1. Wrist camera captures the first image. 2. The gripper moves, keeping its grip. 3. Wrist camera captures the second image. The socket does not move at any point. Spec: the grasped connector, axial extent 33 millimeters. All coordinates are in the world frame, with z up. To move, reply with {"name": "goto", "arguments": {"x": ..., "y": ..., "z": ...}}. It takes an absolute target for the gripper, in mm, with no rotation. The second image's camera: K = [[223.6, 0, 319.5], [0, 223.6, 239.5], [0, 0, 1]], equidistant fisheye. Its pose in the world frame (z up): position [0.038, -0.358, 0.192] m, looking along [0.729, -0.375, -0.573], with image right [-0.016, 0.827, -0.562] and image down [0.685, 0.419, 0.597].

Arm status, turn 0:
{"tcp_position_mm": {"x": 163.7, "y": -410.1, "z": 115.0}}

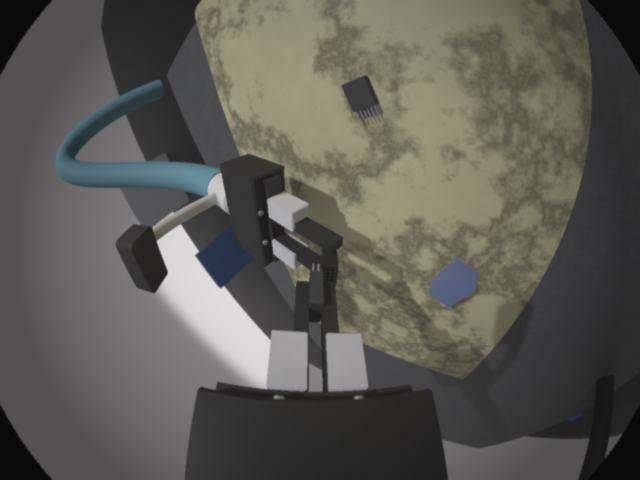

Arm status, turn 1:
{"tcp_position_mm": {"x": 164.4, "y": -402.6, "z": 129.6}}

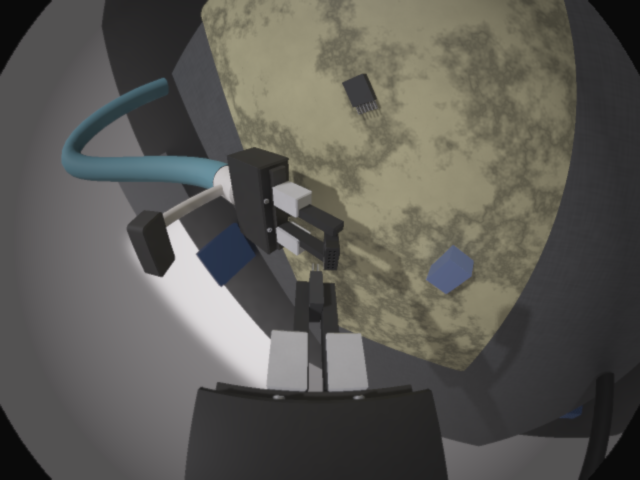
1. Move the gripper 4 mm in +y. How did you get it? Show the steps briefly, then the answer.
Now at {"x": 164.4, "y": -402.6, "z": 129.6}
Move by {"x": 0.0, "y": 4.0, "z": 0.0}
x: 164.4 + 0.0 = 164.4
y: -402.6 + 4.0 = -398.6
z: 129.6 + 0.0 = 129.6
Answer: {"name": "goto", "arguments": {"x": 164.4, "y": -398.6, "z": 129.6}}
